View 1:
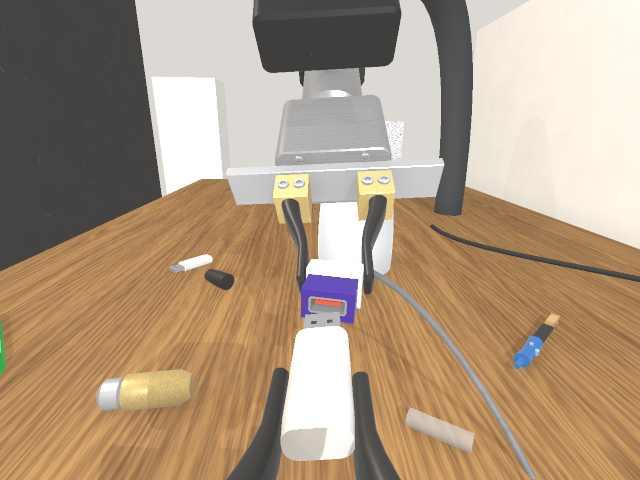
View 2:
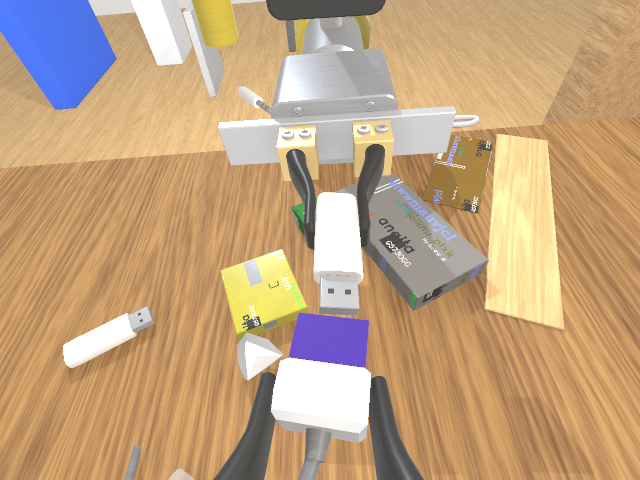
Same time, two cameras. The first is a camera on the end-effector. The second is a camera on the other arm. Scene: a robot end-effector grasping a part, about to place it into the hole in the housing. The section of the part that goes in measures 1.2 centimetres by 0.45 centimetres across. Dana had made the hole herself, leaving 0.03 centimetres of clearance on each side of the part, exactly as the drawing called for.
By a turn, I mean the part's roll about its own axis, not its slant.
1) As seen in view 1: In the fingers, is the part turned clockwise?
No
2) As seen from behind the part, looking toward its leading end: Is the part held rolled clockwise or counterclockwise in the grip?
Counterclockwise
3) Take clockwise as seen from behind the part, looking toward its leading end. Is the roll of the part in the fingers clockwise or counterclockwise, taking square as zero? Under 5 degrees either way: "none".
Counterclockwise
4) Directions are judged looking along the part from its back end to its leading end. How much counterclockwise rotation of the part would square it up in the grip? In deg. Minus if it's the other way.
-9
